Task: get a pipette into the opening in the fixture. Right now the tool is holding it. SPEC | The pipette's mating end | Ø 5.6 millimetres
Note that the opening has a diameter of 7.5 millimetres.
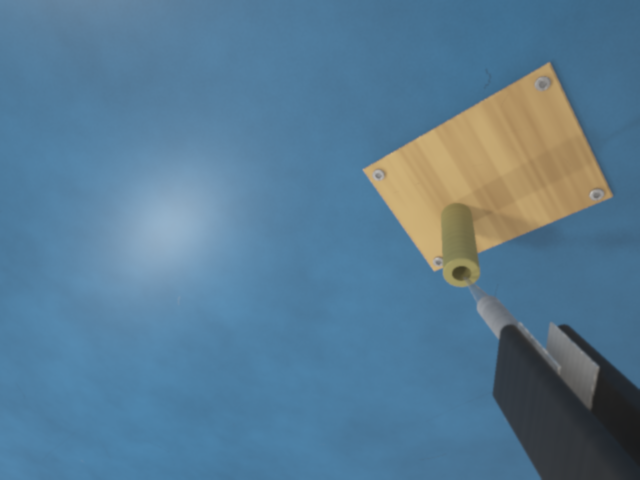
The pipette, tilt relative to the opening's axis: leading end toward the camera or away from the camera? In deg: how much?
away, 15 degrees
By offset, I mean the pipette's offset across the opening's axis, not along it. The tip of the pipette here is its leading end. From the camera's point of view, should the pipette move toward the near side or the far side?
Toward the near side.
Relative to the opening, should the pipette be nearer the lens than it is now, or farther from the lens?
Nearer
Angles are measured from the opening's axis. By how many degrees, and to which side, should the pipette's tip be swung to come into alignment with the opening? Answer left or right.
14 degrees, right
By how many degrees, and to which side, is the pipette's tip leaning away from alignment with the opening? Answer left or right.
14 degrees, left
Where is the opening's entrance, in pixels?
(461, 273)
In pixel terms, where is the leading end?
(464, 277)
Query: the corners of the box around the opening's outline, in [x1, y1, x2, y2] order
[451, 265, 471, 280]
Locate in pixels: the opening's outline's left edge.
(451, 274)
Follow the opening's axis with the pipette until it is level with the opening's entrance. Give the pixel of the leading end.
(464, 277)
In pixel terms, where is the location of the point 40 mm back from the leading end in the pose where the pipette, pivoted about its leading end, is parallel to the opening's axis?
(472, 351)
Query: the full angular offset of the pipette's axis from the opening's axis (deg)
20 degrees
